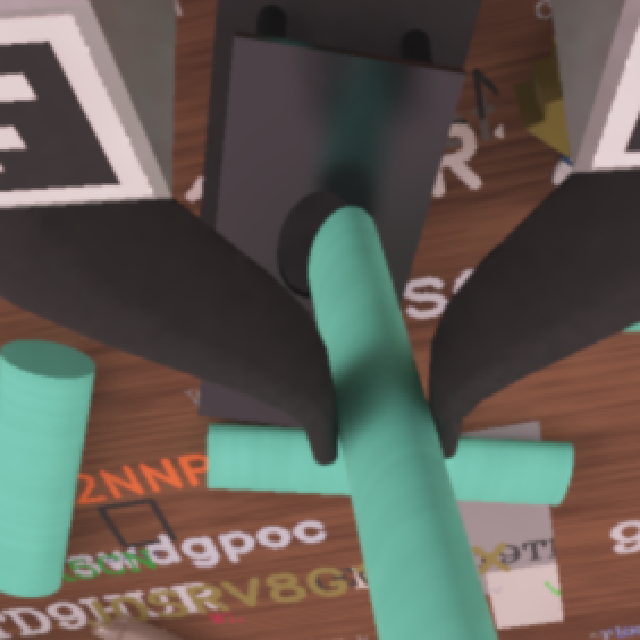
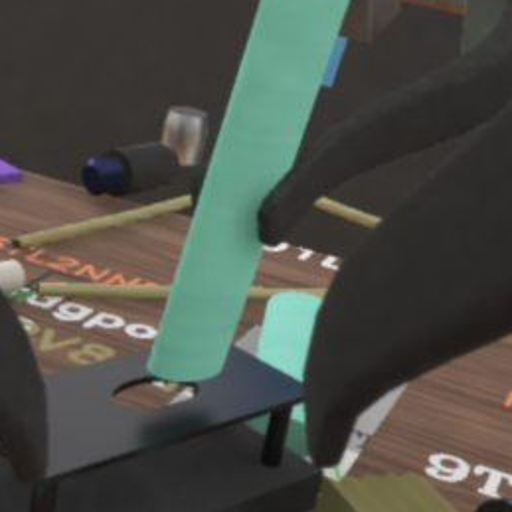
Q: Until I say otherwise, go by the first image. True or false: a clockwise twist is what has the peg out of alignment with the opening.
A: False
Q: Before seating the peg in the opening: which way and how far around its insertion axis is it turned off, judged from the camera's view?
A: counterclockwise 2.0°
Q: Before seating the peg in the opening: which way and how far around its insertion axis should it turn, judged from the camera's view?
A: clockwise 2.0°
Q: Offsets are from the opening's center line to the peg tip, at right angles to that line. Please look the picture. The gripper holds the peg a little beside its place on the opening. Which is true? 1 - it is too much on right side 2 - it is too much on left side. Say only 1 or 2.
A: 1
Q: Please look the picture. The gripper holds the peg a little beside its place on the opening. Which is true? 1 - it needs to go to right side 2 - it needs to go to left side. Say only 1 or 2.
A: 2
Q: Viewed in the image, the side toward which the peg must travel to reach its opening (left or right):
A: Left
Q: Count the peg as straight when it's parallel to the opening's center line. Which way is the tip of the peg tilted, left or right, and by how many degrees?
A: Left, 7.4 degrees
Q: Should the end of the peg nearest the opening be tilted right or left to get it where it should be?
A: right
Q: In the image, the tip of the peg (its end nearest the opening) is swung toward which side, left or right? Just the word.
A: left
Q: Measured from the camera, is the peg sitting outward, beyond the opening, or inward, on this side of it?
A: Inward
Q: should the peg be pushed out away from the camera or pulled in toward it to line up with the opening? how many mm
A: pushed out away from the camera, 2.5 mm
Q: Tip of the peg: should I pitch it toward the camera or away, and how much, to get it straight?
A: Toward, 1.9°
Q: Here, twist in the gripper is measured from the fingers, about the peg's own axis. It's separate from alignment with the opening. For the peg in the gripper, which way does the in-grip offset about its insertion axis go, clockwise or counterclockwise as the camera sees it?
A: clockwise
